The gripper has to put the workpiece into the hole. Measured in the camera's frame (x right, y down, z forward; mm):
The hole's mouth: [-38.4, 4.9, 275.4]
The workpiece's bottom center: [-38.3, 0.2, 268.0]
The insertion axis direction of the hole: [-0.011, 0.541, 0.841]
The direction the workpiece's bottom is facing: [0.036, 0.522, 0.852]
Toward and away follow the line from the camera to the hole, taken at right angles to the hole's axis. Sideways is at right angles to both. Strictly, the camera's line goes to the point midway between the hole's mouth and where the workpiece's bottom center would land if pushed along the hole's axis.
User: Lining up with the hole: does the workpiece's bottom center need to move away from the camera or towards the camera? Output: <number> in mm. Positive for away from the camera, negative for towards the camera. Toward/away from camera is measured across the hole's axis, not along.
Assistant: 0.0

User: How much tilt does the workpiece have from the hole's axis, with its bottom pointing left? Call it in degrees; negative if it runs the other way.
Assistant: -3

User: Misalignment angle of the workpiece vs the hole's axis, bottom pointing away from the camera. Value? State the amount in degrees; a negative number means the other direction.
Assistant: +1
